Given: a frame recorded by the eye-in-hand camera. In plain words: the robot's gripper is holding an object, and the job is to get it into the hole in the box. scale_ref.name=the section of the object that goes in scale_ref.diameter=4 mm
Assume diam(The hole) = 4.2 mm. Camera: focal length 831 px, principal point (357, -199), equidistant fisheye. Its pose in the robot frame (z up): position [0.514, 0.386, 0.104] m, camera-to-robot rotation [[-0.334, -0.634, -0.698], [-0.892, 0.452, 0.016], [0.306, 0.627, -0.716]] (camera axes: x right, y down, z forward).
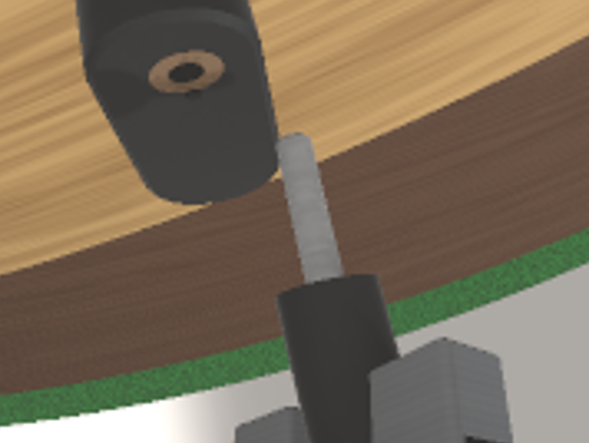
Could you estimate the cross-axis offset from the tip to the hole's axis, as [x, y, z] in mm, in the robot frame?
[8.0, 7.3, 0.0]

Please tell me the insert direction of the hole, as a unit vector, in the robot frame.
[0.00, 0.00, -1.00]

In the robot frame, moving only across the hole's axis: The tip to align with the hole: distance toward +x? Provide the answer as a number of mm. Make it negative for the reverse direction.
8.0

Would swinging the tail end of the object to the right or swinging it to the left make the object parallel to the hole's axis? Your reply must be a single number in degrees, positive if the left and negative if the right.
-4

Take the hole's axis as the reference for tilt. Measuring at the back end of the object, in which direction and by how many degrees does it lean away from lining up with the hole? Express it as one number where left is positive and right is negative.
+4°

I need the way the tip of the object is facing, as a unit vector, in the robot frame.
[0.05, -0.10, -0.99]

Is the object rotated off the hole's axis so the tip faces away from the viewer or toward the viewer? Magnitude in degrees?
Toward, 4°

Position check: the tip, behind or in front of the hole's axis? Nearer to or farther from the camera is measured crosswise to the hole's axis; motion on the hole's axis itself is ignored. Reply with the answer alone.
Behind

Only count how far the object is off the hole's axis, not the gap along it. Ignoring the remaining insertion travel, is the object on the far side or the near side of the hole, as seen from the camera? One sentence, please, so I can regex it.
It is on the far side.

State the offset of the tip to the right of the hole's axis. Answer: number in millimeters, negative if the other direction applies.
9.6

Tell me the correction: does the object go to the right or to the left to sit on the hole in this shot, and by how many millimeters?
To the left, 9.6 millimeters

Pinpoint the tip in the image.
(292, 137)

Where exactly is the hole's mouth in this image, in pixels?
(186, 72)

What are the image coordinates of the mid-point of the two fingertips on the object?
(357, 398)

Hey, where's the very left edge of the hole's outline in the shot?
(168, 76)

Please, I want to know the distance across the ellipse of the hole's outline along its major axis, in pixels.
37 px

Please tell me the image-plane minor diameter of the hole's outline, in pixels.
19 px

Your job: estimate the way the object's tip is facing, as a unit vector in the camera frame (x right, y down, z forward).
[-0.23, -0.70, 0.68]

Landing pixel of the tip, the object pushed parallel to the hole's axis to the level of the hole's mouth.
(273, 74)

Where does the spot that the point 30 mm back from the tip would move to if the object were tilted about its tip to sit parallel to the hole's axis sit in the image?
(377, 388)
